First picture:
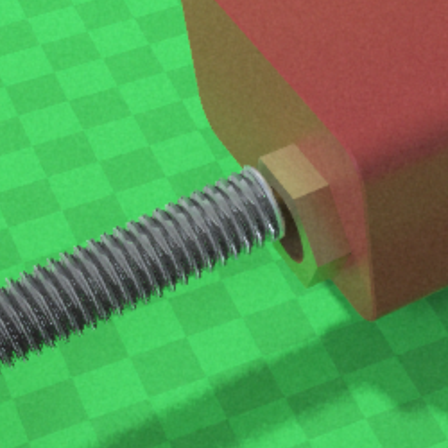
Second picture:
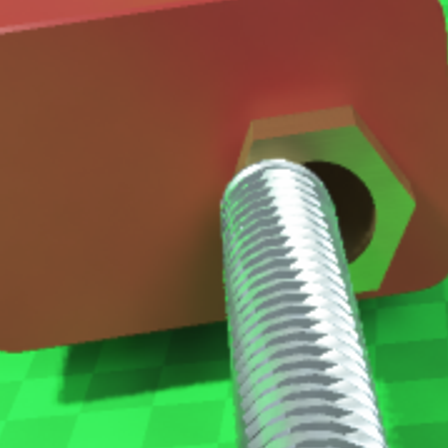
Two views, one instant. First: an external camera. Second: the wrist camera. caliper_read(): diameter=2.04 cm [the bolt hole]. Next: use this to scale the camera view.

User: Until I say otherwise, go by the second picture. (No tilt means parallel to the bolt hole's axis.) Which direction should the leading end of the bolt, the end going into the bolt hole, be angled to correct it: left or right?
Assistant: right
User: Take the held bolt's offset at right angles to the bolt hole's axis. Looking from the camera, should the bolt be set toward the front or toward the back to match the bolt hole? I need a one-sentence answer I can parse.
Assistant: It should be set toward the back.
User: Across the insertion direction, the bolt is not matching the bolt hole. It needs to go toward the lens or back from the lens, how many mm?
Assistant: Back from the lens, 2.0 mm.
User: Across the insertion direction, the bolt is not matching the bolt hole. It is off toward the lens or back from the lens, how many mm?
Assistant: Toward the lens, 2.0 mm.
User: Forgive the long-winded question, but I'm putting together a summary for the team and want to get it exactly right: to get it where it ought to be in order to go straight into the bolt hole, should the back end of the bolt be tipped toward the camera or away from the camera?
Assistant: Toward
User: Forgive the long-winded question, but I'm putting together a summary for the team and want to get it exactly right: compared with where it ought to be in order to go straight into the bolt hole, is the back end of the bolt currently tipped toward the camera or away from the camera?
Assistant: Away
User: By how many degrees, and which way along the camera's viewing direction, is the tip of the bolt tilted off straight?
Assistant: 2° toward the camera
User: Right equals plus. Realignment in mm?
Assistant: 7.1 mm
